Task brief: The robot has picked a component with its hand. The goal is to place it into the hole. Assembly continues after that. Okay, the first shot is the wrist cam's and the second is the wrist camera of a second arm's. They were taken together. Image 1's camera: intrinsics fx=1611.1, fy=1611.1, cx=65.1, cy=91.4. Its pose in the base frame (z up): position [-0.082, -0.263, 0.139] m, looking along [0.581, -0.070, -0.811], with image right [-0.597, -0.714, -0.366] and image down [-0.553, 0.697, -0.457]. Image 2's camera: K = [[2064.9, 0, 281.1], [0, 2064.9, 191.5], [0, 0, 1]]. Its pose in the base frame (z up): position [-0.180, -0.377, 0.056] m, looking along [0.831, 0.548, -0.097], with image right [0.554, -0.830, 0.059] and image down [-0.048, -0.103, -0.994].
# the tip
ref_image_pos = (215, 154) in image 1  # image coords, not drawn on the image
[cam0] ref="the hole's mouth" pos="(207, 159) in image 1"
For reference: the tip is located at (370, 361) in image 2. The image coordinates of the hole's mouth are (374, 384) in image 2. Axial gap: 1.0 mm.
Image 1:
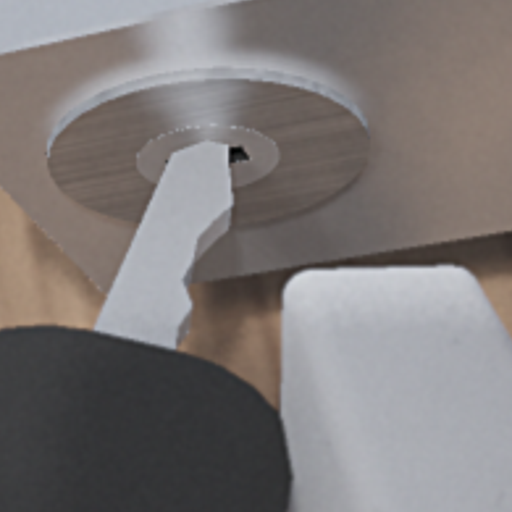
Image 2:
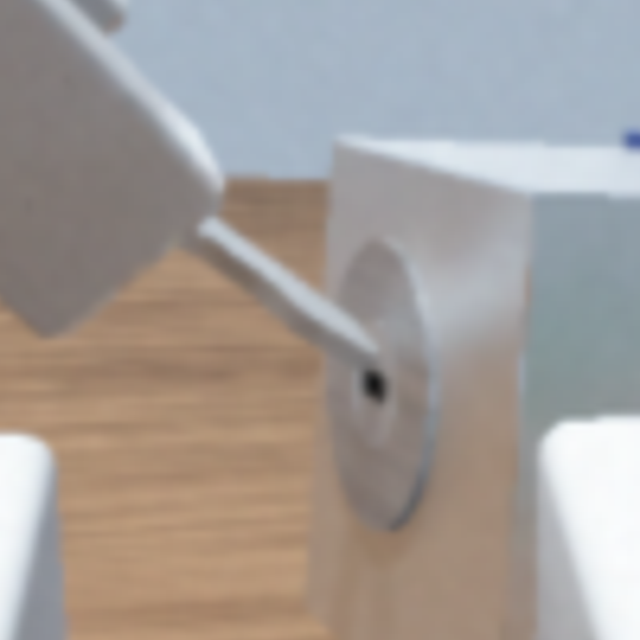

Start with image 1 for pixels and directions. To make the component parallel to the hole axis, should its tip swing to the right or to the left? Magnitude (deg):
14° left

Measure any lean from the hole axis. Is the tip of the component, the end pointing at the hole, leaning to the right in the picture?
Yes

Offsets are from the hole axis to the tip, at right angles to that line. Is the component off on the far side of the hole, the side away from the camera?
No

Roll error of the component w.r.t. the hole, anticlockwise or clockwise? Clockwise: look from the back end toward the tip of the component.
Clockwise

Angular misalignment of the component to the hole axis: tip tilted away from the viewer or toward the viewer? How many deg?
32° away

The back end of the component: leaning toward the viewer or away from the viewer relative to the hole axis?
Toward
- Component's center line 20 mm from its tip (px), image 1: (160, 292)
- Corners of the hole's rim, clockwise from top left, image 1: (164, 159), (241, 144), (250, 159), (175, 173)
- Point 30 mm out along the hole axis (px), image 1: (231, 503)
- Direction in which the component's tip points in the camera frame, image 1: [0.29, -0.48, 0.83]
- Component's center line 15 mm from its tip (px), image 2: (246, 270)
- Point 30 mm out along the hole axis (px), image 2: (66, 385)
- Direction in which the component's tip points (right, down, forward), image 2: [0.78, 0.59, 0.21]
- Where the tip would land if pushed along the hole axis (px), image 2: (380, 361)
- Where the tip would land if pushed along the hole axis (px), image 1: (215, 144)

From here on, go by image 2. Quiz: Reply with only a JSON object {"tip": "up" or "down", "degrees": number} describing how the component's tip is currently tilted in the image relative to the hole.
{"tip": "down", "degrees": 34}

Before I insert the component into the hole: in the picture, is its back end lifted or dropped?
Lifted
